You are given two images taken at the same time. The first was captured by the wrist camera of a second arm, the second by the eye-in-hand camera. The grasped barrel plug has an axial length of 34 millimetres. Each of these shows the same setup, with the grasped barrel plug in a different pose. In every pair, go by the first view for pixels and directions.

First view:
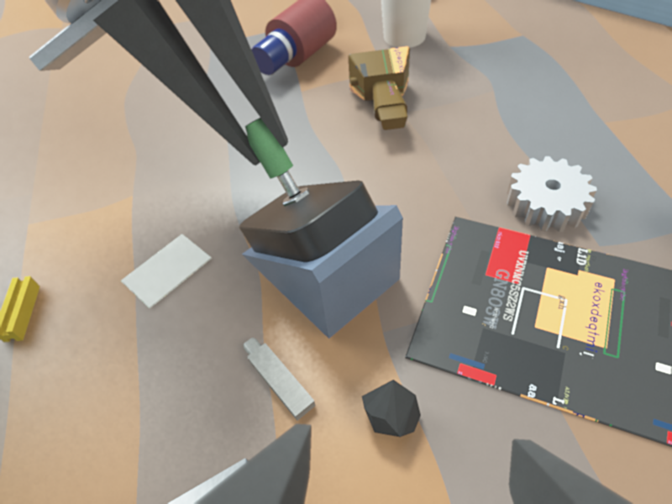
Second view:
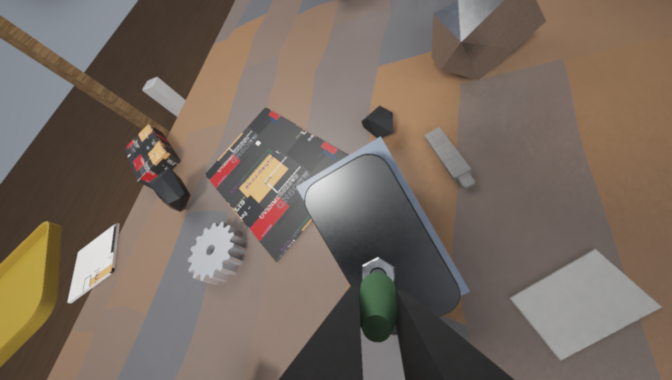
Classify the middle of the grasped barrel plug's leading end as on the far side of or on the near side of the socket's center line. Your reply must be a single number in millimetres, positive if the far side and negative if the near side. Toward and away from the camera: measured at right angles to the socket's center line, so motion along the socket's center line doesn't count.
-0.1
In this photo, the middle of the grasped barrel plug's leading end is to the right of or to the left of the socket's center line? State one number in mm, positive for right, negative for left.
0.0
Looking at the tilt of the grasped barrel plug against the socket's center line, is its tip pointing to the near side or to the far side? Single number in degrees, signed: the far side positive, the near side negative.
0
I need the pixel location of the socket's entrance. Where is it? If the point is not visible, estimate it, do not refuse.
[295, 195]
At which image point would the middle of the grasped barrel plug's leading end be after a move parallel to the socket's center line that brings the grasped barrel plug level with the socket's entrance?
[294, 195]
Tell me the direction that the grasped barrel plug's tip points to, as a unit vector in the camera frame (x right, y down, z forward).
[0.47, 0.82, 0.33]
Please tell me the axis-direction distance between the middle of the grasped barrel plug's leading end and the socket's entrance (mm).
0.2 mm

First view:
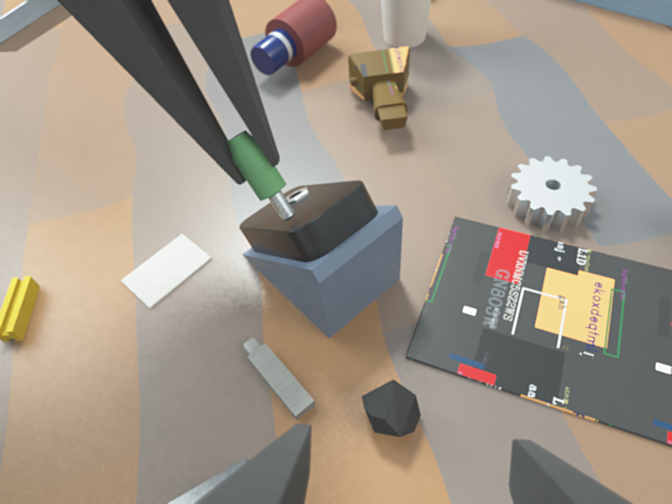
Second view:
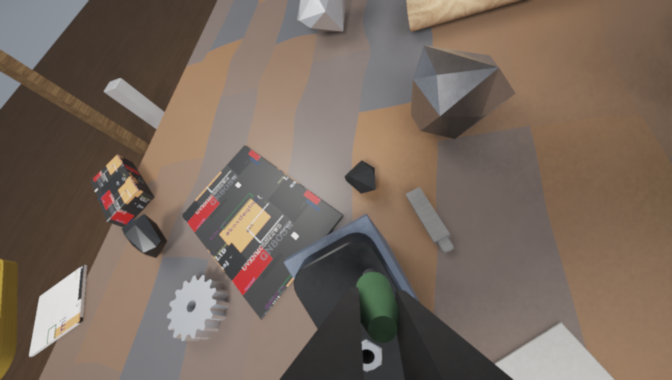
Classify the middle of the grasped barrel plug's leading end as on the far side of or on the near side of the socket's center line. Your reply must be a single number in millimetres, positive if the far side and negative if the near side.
-31.9
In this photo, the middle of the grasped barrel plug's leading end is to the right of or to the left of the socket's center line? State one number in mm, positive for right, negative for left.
-6.2
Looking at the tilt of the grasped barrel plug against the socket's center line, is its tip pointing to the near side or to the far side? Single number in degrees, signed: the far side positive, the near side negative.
-1
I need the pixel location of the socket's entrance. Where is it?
[295, 195]
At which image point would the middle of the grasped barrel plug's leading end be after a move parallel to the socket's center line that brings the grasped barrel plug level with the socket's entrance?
[290, 218]
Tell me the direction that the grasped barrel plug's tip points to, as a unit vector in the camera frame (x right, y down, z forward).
[0.51, 0.80, 0.32]
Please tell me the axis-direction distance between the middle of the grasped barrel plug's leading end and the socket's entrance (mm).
0.2 mm

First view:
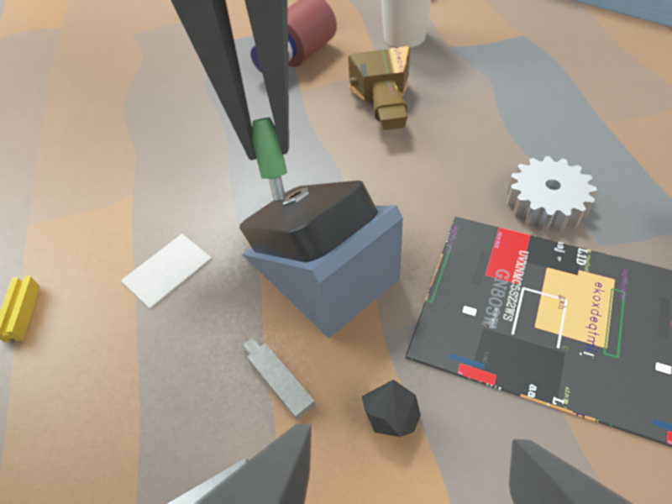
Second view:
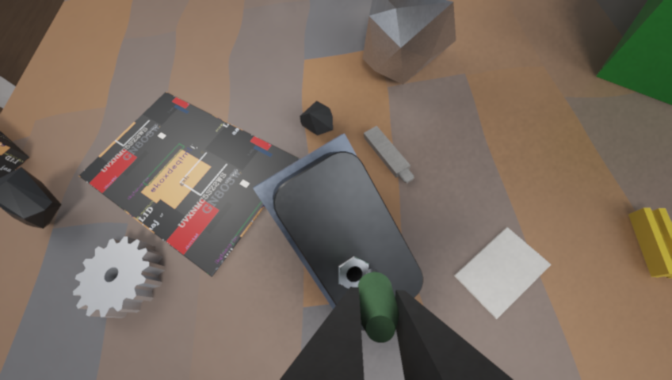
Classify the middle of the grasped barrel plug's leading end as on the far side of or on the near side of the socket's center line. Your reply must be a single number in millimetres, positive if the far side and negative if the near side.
1.7
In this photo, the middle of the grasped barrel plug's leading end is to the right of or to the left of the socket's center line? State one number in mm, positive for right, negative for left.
-6.5
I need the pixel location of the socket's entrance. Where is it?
[295, 195]
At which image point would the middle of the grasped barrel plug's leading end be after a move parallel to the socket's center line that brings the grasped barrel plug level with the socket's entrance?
[281, 202]
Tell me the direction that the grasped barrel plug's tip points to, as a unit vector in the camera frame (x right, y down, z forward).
[0.18, 0.91, 0.36]
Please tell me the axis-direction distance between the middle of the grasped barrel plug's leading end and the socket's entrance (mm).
0.9 mm

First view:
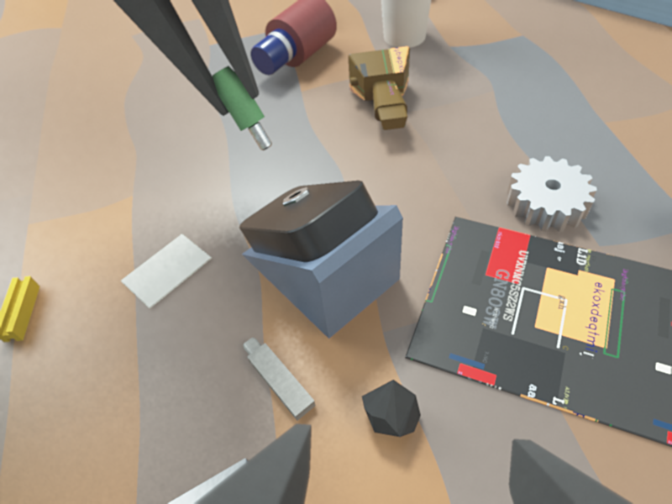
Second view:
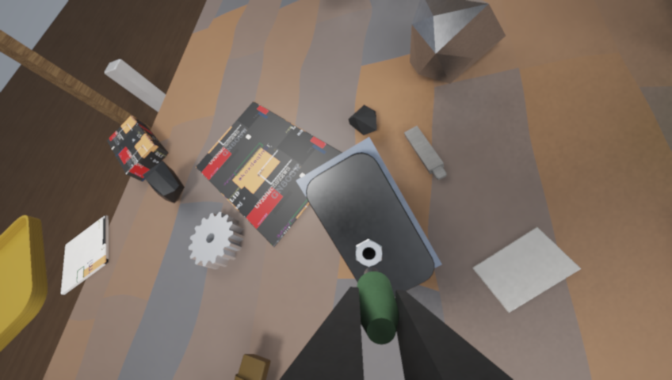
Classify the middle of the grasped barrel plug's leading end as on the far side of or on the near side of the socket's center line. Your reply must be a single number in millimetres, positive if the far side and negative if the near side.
-1.1
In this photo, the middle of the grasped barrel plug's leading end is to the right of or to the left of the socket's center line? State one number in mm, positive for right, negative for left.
-0.2
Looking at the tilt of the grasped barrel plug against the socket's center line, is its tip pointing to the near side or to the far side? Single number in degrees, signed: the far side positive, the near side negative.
0
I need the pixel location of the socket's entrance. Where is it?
[295, 195]
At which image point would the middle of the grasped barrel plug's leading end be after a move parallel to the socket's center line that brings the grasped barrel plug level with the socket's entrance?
[294, 195]
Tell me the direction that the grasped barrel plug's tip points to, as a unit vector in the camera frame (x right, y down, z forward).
[0.49, 0.81, 0.33]
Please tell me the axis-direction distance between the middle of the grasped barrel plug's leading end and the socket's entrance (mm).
22.3 mm
